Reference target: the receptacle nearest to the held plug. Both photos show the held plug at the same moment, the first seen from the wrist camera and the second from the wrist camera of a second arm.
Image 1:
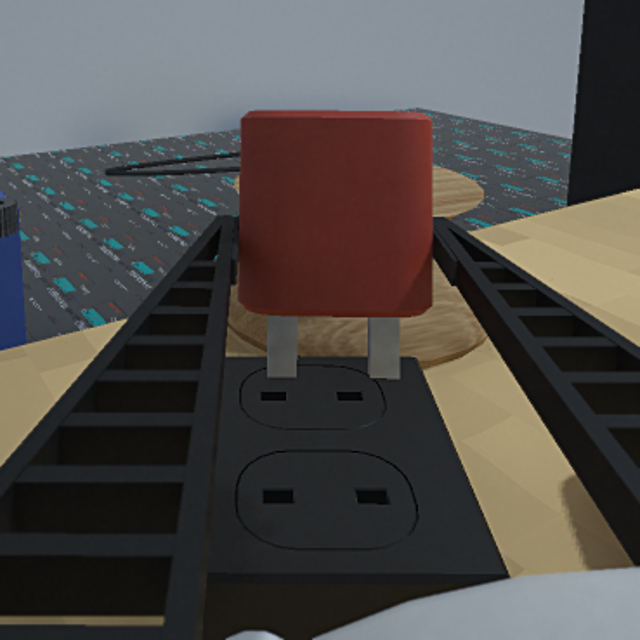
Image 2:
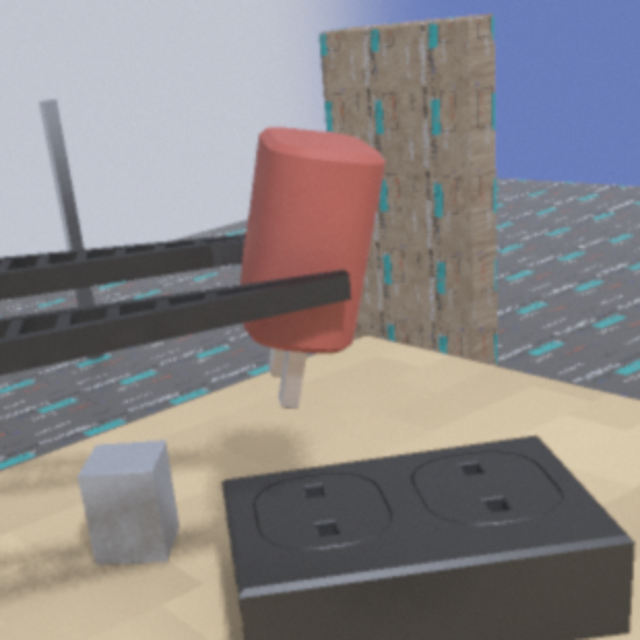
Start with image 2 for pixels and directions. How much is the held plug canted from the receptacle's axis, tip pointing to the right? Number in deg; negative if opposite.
-14

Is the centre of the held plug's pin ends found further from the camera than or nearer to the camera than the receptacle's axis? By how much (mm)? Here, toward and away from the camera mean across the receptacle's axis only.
0.9 mm nearer

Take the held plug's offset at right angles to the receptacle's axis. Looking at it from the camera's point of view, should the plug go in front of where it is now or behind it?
behind

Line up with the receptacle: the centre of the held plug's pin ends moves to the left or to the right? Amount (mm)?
6.4 mm right

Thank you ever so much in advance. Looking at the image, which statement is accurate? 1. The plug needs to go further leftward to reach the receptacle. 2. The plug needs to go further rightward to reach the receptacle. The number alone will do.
2
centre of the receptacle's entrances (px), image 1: (325,495)
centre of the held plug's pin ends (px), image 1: (332,377)
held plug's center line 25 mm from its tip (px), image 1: (333,260)
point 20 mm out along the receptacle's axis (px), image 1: (326,417)
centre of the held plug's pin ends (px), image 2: (282,388)
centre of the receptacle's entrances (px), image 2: (320,508)
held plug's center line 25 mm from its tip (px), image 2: (298,285)
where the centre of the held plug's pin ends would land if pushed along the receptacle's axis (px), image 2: (295,512)
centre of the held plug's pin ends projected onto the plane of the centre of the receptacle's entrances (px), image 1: (329,515)
